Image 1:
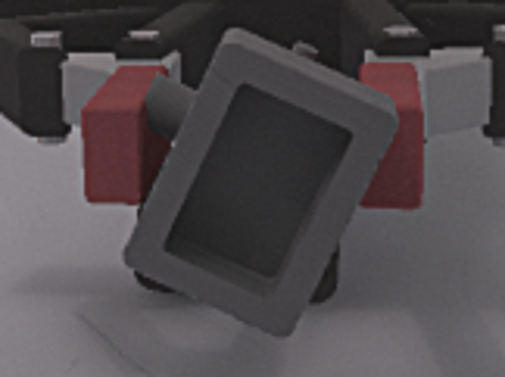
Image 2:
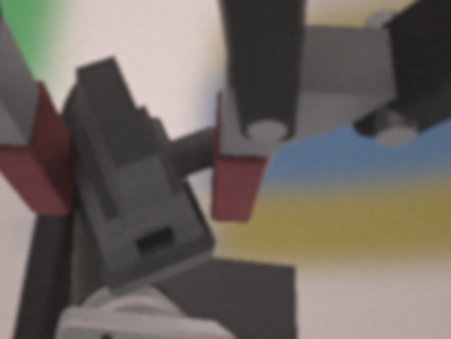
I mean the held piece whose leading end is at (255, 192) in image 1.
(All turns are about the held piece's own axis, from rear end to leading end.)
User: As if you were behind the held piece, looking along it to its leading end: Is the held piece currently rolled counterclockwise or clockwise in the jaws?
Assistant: counterclockwise
